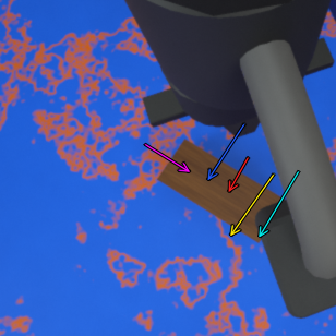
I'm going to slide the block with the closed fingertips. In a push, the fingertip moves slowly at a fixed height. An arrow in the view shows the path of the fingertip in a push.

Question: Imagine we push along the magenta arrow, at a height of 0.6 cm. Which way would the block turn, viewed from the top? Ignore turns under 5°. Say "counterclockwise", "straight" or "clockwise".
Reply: straight
